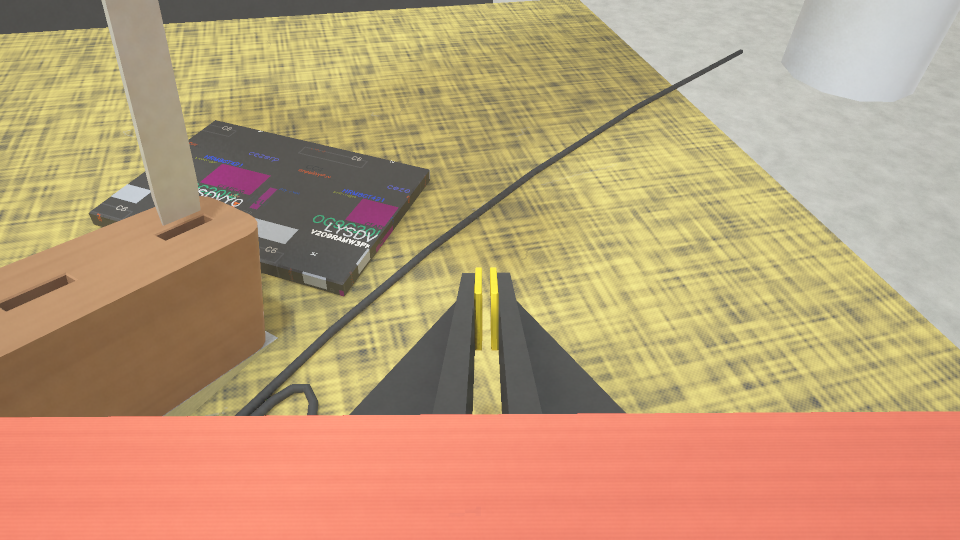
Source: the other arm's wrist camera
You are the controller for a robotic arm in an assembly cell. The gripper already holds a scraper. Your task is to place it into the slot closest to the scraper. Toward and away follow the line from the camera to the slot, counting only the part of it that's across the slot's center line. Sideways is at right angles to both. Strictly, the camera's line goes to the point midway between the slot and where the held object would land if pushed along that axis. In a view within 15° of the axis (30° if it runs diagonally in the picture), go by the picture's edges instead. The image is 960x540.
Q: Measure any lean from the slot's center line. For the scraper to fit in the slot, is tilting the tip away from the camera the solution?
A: Yes
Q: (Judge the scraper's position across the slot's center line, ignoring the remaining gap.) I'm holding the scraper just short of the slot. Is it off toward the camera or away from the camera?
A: It's off toward the camera.
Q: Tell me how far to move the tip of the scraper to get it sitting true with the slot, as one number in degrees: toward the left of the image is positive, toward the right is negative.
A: 4°
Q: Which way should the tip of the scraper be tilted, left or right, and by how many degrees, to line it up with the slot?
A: Left, 4 degrees
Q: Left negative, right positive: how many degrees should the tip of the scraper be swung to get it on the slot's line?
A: -4°
